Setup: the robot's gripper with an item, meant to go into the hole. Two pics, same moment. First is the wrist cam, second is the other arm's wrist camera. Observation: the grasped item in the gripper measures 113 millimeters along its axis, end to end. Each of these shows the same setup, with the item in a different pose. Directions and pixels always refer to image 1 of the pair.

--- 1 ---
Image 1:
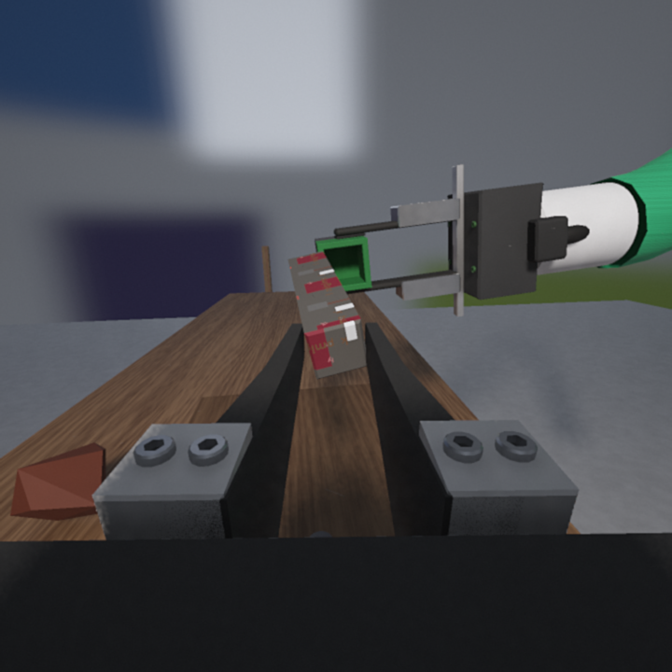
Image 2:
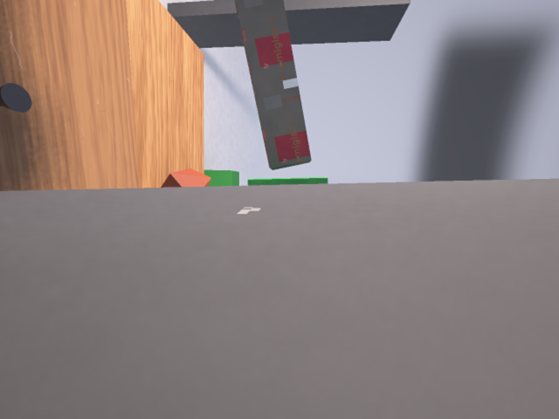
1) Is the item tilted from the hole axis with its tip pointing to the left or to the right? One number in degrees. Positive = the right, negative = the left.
-5.5

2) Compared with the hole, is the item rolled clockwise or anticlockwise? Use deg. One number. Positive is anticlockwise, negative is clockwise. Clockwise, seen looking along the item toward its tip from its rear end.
4.9

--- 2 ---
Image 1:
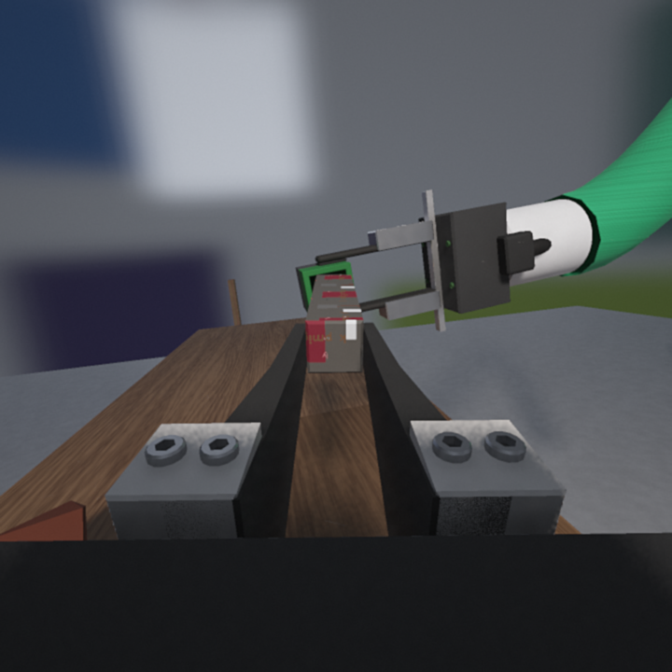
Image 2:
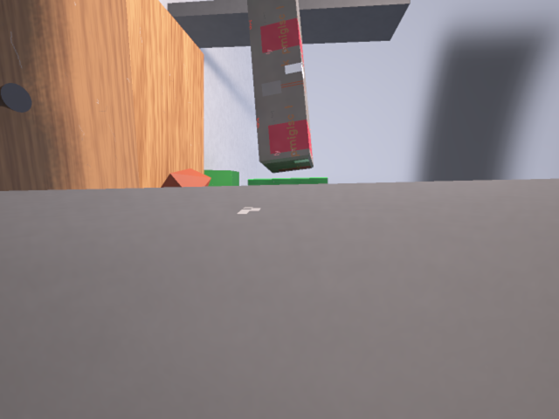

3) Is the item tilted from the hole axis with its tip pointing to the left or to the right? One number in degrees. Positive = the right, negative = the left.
10.5

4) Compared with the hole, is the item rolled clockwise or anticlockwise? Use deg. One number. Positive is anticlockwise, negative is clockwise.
-9.3

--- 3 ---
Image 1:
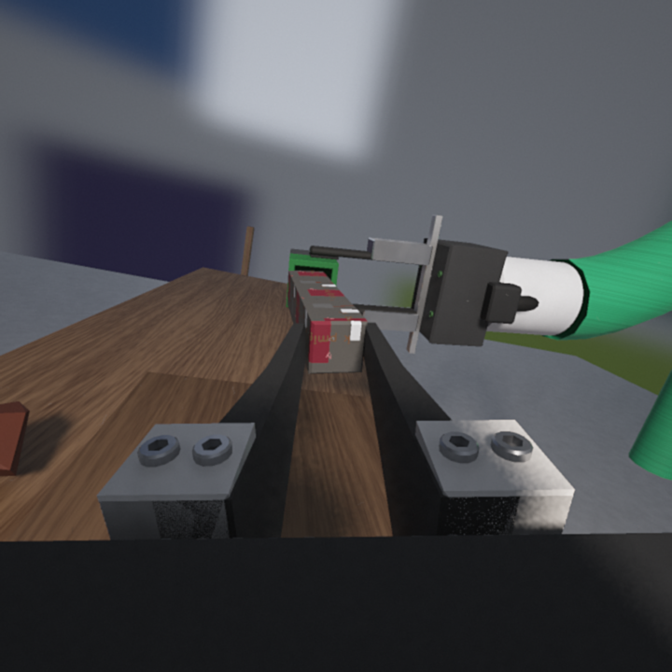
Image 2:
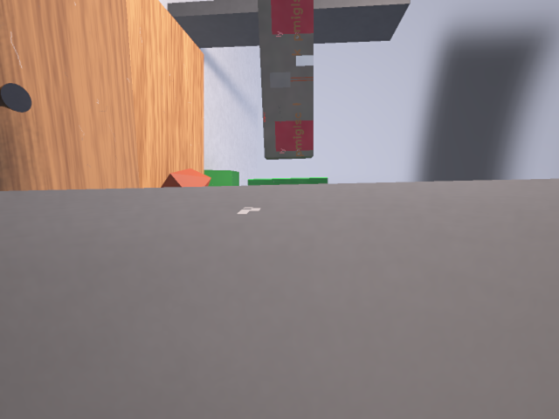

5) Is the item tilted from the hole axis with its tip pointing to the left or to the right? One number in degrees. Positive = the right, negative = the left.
-6.3

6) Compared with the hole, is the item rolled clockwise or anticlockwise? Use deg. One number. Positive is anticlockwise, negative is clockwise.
2.1

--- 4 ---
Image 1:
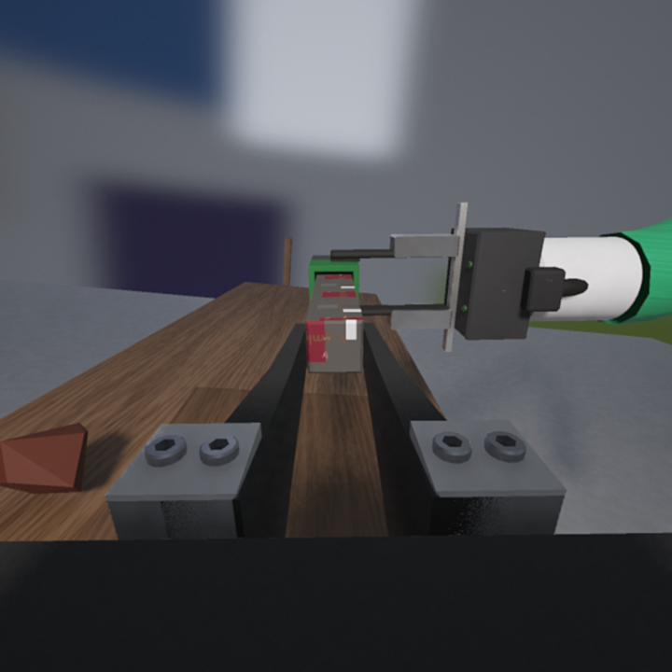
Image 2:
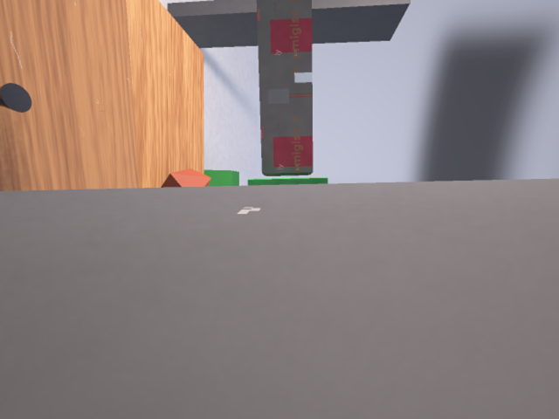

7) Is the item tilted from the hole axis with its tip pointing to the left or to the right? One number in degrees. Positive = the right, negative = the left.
0.0

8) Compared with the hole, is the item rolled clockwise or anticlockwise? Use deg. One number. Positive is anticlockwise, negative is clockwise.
0.0

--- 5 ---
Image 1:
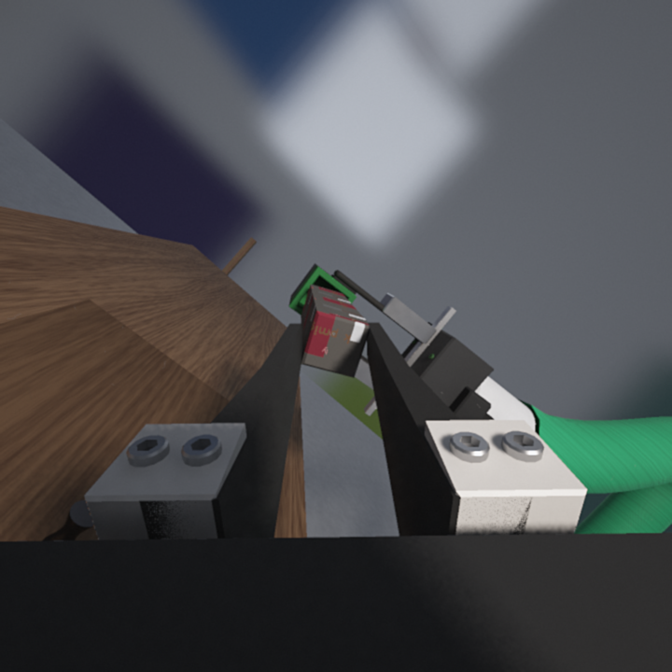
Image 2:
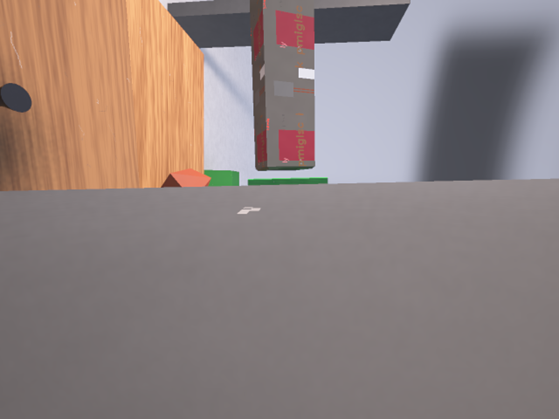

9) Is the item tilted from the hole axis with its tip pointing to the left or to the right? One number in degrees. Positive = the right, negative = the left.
0.0

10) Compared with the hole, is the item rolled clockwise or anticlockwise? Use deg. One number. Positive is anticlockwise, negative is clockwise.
20.4

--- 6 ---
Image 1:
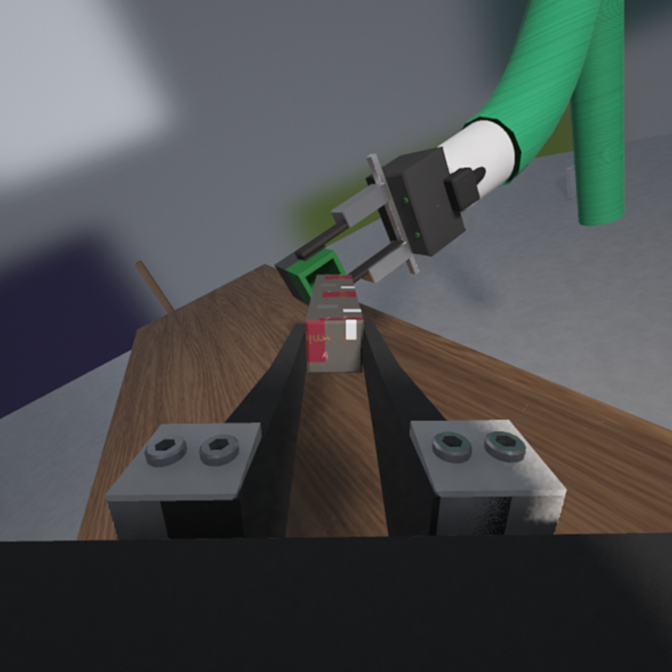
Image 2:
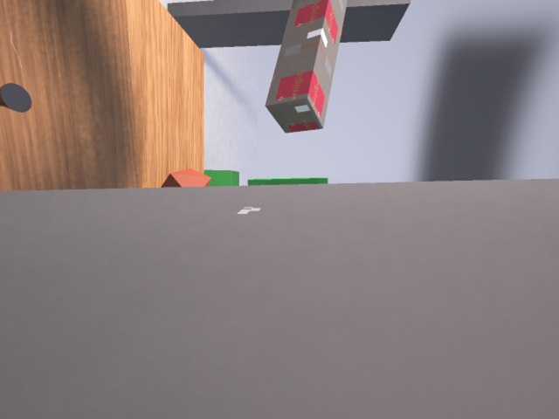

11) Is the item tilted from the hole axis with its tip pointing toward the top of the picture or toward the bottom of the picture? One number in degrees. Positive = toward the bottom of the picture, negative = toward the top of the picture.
-11.1

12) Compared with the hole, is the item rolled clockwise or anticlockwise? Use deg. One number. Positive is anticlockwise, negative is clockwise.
-28.2
